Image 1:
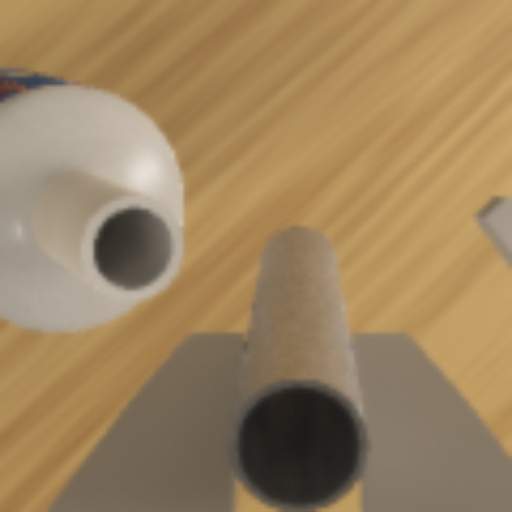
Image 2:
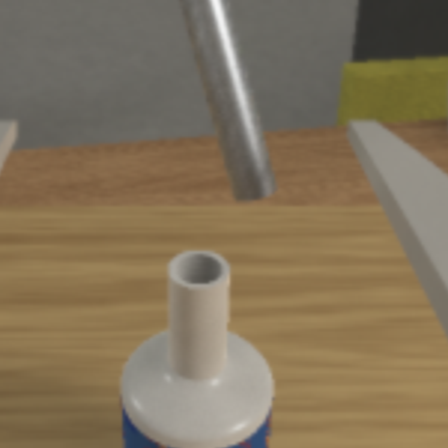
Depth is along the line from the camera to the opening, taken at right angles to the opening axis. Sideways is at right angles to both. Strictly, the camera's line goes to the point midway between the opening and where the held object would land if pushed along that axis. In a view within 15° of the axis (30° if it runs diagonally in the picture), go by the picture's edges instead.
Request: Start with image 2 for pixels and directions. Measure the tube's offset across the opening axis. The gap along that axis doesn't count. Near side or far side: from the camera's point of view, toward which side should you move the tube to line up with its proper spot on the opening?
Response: Far side
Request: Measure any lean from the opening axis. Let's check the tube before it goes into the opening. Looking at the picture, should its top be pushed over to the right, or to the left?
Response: Right
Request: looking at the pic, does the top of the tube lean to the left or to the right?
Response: left
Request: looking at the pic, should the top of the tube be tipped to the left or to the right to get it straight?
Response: right
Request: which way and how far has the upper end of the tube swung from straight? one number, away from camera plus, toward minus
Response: +15.9°
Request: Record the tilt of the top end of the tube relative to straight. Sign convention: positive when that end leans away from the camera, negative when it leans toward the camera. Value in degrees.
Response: 15.9°
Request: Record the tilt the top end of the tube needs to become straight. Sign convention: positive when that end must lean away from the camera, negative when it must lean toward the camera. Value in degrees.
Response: -15.9°
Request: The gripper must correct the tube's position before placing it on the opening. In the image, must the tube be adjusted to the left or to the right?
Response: To the left
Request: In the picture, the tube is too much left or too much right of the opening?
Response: Too much right
